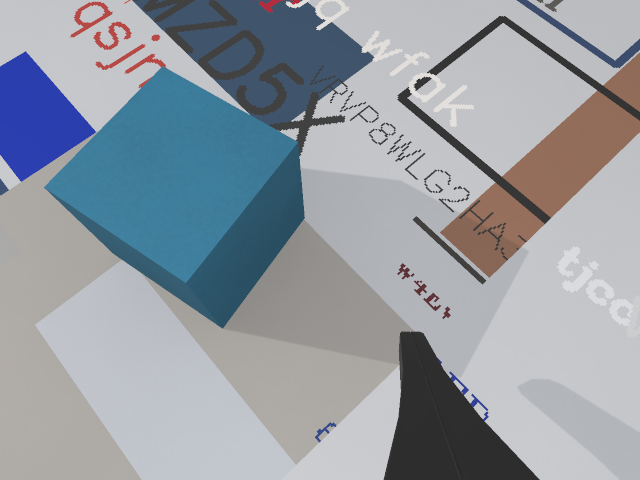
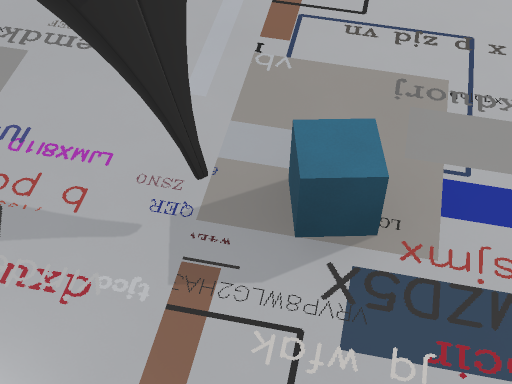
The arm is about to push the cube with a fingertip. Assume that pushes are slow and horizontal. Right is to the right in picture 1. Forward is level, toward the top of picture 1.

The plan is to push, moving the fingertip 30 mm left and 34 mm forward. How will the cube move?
It slides, and turns counterclockwise by about 15° (seen from above).

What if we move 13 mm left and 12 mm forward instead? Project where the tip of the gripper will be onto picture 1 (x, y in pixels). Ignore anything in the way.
(340, 281)
